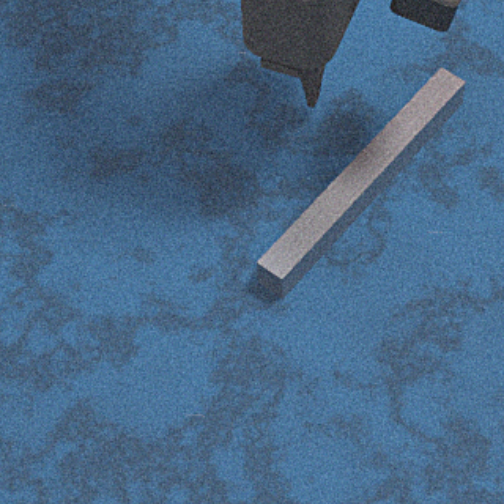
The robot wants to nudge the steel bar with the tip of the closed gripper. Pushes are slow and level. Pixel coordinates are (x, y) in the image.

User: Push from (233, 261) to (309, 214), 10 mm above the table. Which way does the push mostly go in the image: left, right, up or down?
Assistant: right

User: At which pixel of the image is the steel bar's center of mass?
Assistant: (365, 178)

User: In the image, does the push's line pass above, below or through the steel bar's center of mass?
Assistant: Through it

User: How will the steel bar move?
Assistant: It slides along with almost no turn.
